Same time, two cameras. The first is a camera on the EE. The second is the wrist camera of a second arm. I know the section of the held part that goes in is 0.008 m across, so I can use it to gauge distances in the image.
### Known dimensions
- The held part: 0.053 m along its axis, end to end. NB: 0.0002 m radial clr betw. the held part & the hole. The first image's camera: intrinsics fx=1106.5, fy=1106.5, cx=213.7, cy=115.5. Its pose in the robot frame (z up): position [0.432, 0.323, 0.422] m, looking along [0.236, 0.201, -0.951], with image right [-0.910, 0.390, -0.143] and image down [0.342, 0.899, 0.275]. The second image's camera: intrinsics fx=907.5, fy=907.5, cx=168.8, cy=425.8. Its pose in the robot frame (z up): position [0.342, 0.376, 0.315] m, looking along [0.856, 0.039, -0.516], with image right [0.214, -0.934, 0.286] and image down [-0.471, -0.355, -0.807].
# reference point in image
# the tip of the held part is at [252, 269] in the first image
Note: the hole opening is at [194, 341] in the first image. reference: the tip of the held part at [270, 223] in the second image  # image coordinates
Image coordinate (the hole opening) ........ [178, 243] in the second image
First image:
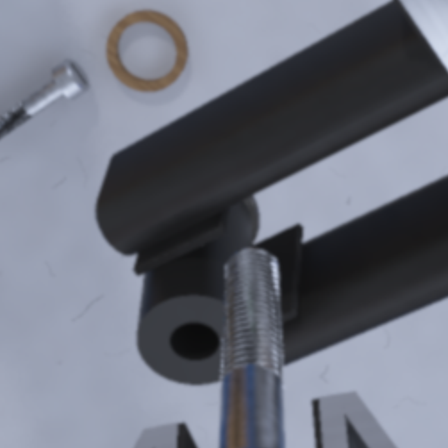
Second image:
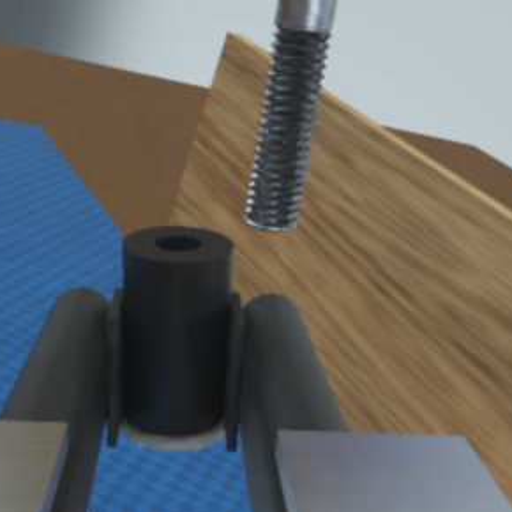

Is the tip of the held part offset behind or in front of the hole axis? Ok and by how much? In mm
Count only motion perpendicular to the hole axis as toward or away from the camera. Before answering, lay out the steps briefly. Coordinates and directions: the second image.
The second image: tip at [270, 223], hole at [178, 243]
The first image: tip at [252, 269], hole at [194, 341]
Let g be the gap along the axis, d the offset away from the second image's camera, and s the offset to the right in the second image
s ≈ 14.4 mm
In the second image it looks 3.2 mm out along the axis: 0.95 g + 0.32 d - 0.02 s = 3.2
In the first image it looks 7.8 mm across the axis (right is positive): -0.81 d - 0.59 s = 7.8
Solving: g = 10.4 mm, d = -20.1 mm
Answer: 20.1 mm in front

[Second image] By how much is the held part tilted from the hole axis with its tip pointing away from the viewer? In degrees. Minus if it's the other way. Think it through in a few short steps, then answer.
If it were straight, the held part would be seen about 73° from end-on
It's seen about 71° from end-on
Its tail end leans 73 - 71 = 2° toward the viewer, so its tip points away from the viewer
Answer: 2

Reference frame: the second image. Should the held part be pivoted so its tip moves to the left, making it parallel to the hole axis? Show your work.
Tip at [270, 223]
20 mm back along its center line: [294, 81]
If it were straight, that would be at [281, 79]
The difference has a component of 12.0 px to the right
At about 7.4 px/mm, that's 12.0 / 7.4 = 1.6 mm
Its tail end leans asin(1.6 / 20) = 5° that way, so its tip points to the left
Answer: no
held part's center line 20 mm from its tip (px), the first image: [252, 354]
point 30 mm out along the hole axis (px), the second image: [183, 57]
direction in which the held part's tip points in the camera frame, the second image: [-0.10, 0.84, 0.54]
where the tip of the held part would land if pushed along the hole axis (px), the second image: [265, 289]
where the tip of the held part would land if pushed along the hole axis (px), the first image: [251, 227]
